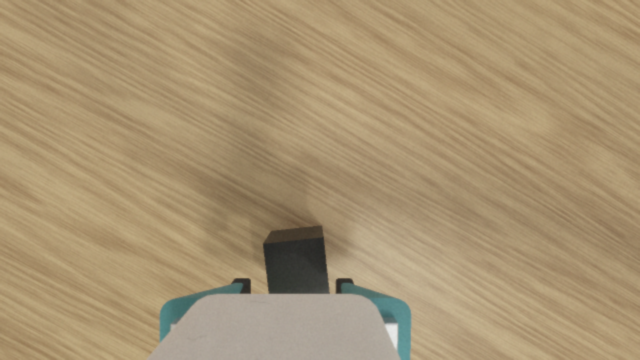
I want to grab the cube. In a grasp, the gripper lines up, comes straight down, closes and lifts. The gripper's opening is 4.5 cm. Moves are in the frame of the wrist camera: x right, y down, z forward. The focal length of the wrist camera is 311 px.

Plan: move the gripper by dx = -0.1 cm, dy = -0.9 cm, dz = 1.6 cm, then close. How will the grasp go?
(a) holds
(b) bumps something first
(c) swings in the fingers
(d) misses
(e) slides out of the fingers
d
